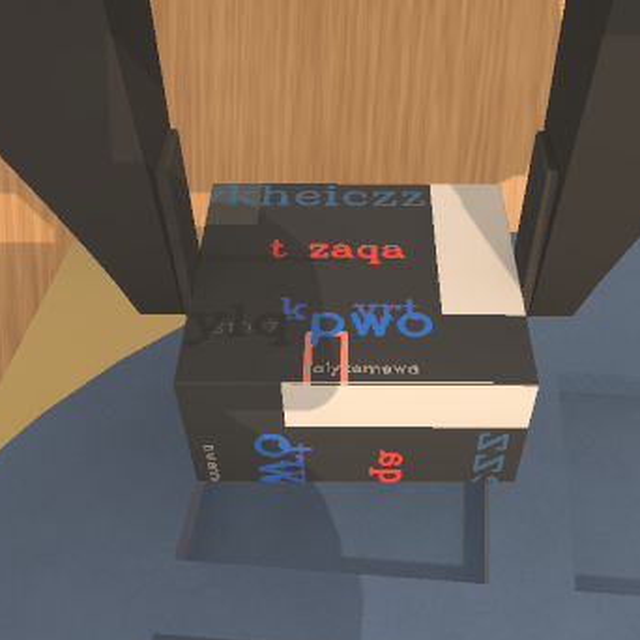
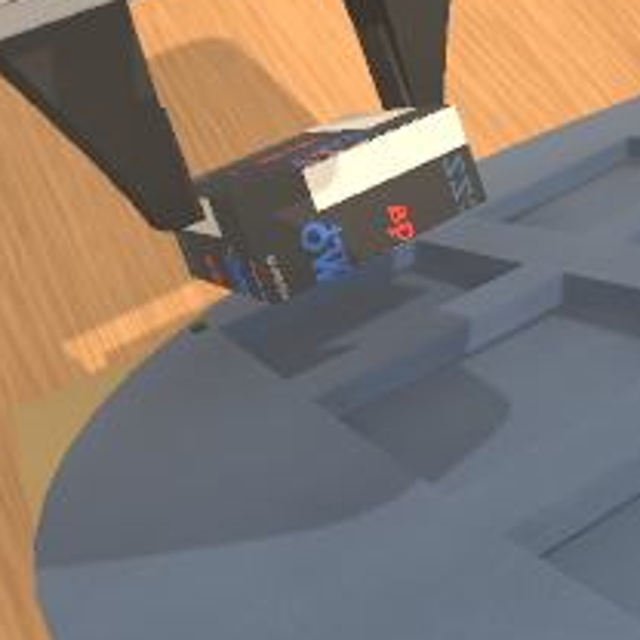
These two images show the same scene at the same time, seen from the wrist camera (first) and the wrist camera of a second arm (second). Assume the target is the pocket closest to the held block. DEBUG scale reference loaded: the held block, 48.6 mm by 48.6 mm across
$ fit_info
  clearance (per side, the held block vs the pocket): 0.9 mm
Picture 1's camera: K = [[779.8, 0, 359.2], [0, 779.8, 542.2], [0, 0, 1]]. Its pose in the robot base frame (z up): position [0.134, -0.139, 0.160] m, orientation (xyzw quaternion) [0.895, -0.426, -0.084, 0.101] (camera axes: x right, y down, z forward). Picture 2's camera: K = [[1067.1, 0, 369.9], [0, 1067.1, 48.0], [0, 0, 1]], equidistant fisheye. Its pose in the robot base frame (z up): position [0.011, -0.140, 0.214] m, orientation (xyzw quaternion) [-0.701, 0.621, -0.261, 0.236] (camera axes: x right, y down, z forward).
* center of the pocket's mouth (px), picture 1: [345, 453]
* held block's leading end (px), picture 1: [356, 373]
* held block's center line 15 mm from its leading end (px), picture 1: [356, 301]
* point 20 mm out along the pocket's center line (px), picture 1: [344, 367]
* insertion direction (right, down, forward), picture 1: [-0.01, 0.58, 0.81]
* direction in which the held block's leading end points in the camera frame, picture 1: [-0.01, 0.58, 0.81]
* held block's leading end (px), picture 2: [331, 242]
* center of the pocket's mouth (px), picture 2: [359, 300]
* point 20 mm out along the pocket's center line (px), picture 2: [325, 209]
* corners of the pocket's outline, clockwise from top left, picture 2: [216, 328], [415, 239], [525, 263], [285, 380]
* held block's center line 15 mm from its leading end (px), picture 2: [306, 175]
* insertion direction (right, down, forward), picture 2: [0.33, 0.94, 0.06]
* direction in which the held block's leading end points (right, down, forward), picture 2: [0.33, 0.94, 0.06]
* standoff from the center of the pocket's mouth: 11.4 mm
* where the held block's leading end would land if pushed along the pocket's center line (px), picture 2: [349, 292]
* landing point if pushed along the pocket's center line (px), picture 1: [356, 420]
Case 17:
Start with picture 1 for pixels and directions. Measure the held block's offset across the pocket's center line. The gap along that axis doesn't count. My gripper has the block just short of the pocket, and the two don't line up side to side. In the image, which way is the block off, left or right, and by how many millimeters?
Right, 1.9 mm
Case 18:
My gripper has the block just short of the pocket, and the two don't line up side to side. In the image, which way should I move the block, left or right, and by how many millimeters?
Left, 1.9 mm
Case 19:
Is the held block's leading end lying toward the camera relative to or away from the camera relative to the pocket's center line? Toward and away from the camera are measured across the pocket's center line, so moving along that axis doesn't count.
away
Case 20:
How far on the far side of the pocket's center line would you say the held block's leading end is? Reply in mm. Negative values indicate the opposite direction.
8.0
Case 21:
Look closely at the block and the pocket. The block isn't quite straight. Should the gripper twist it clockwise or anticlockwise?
clockwise
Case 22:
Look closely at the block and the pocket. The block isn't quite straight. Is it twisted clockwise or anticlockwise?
anticlockwise
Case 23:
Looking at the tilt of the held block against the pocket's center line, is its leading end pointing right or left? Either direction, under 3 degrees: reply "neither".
neither
